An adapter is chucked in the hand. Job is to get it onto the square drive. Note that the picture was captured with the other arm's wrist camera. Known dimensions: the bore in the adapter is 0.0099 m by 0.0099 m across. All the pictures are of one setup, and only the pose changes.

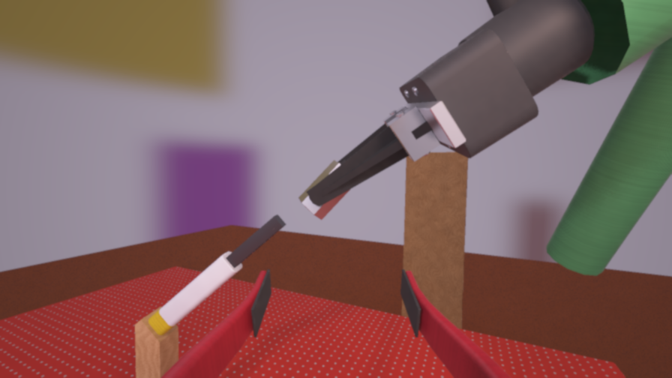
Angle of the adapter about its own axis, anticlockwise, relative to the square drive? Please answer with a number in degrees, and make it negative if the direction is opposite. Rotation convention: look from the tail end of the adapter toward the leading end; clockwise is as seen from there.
-4

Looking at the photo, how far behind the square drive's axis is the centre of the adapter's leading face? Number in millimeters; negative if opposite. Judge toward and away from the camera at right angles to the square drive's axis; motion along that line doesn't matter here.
0.2

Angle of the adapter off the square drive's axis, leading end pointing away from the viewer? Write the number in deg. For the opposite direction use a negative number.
-6

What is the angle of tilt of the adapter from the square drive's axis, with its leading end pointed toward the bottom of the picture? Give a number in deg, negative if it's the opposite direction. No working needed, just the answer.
6

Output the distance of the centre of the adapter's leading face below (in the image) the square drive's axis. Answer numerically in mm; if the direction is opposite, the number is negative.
7.3
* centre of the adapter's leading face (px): (309, 209)
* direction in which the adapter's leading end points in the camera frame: [-0.69, 0.73, 0.00]

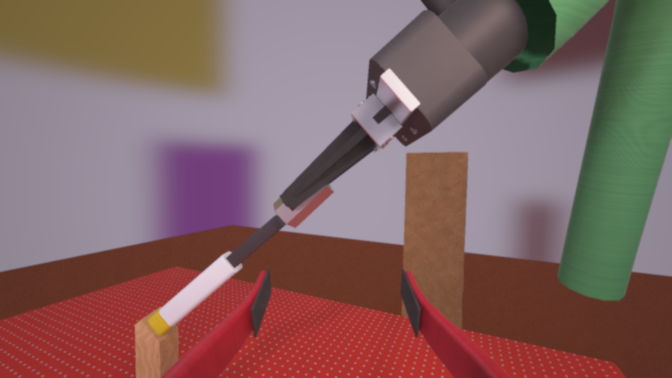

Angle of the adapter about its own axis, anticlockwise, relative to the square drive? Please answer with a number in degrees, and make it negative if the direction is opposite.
0

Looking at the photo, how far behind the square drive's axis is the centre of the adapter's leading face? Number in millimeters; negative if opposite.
-4.9

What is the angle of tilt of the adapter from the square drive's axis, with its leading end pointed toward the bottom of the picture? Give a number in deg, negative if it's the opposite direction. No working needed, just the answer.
3
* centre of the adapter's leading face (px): (284, 216)
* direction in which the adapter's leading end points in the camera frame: [-0.73, 0.68, 0.09]

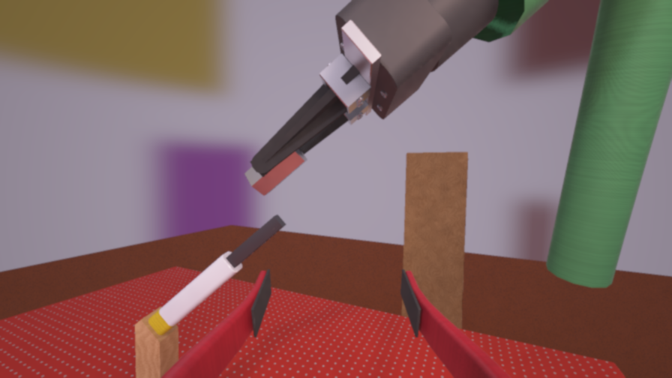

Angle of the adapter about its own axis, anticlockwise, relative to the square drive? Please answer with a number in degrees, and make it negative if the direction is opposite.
-24

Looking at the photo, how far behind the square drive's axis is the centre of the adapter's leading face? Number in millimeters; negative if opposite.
-1.1

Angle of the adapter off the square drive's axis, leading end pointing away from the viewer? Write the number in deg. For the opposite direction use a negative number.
4

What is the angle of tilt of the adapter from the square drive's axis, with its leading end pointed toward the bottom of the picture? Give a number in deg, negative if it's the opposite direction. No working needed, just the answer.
-1

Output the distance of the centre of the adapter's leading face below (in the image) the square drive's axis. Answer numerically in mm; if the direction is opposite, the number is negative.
-29.1
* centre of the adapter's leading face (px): (257, 183)
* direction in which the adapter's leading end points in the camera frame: [-0.76, 0.63, 0.16]

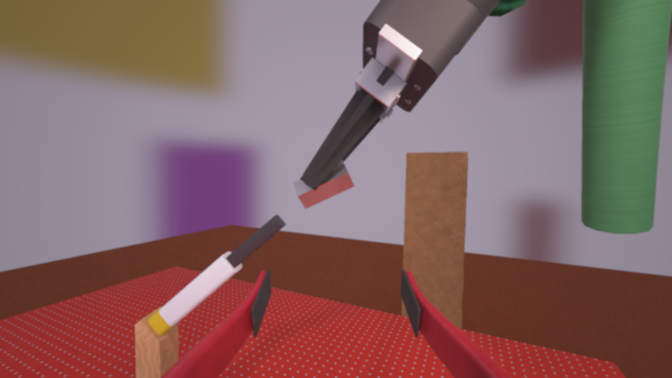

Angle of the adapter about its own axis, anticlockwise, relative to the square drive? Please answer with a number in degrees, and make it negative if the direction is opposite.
28

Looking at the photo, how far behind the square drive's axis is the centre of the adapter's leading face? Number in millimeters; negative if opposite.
1.1

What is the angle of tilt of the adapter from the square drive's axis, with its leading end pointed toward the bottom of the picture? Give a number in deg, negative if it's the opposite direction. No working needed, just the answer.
-15

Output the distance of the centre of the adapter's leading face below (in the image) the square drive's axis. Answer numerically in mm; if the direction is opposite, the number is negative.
-3.5
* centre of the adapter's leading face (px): (301, 195)
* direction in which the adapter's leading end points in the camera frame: [-0.90, 0.42, 0.09]

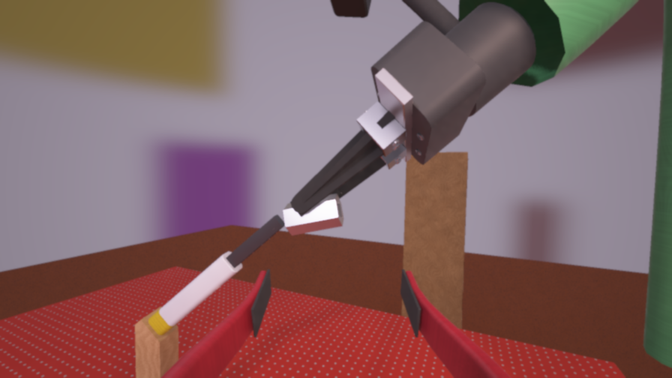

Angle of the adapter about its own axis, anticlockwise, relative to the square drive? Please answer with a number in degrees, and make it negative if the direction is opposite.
-15

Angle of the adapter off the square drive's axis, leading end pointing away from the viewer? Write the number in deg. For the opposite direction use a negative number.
8

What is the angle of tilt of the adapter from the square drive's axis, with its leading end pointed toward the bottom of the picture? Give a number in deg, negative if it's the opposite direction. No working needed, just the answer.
-28

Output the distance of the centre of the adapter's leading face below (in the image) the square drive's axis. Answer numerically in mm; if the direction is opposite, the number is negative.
3.6
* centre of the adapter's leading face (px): (289, 219)
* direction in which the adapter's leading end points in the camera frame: [-0.96, 0.20, 0.19]

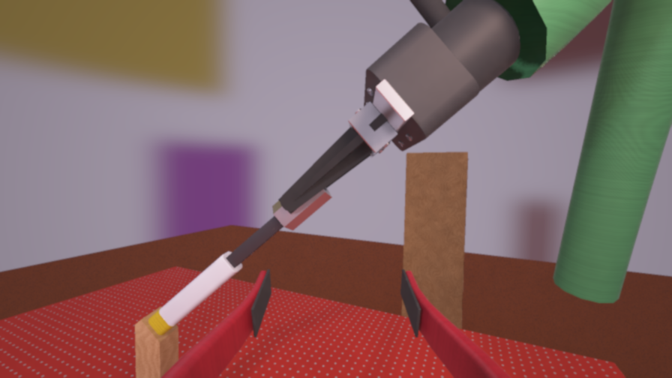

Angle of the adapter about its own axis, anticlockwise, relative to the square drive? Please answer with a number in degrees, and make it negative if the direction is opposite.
0

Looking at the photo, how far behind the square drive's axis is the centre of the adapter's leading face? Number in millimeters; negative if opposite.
0.0

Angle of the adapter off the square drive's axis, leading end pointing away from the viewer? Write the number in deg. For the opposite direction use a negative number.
0

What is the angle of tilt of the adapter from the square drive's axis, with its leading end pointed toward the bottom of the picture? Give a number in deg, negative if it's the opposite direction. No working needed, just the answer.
0

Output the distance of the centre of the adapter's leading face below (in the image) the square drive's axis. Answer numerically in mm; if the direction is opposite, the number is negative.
0.0
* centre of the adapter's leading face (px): (282, 218)
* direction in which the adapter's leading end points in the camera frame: [-0.76, 0.65, 0.09]

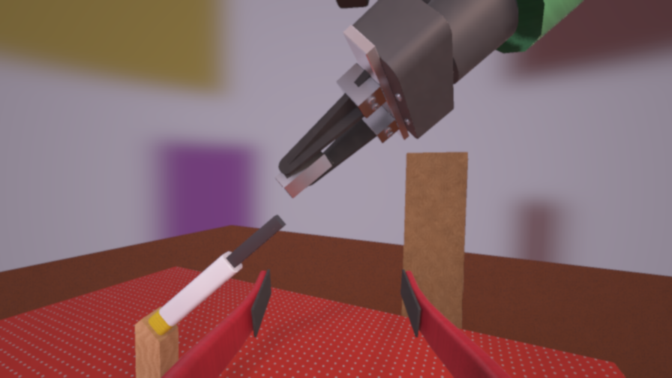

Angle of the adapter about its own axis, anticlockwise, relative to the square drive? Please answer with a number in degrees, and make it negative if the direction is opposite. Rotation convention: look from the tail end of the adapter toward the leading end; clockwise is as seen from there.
-24

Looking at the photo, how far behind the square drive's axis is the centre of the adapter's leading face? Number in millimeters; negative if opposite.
7.4

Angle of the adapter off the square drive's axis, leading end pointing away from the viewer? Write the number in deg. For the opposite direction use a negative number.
-14

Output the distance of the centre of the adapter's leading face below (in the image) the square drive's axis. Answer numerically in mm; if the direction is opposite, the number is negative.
-15.3
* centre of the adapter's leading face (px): (283, 188)
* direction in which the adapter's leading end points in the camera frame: [-0.75, 0.64, -0.16]

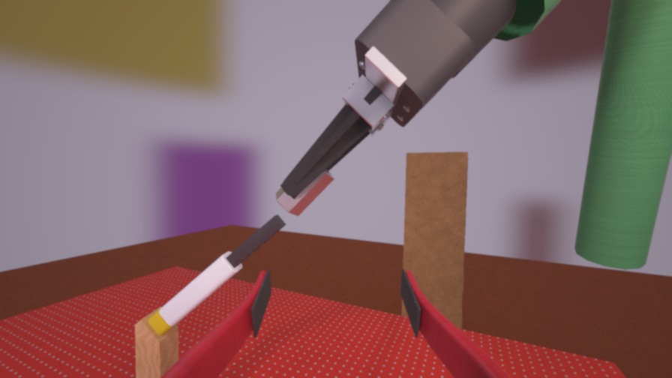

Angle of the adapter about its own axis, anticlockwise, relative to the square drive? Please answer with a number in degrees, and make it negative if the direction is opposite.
-2

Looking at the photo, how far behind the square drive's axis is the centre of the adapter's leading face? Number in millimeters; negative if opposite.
-0.1

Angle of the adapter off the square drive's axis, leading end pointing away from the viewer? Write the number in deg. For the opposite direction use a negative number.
2

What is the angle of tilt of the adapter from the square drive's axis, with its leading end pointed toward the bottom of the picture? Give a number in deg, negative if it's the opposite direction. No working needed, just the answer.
5

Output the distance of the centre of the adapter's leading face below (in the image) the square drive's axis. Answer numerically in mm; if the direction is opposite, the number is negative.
-5.1
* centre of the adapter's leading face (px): (286, 205)
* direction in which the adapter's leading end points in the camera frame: [-0.69, 0.71, 0.14]
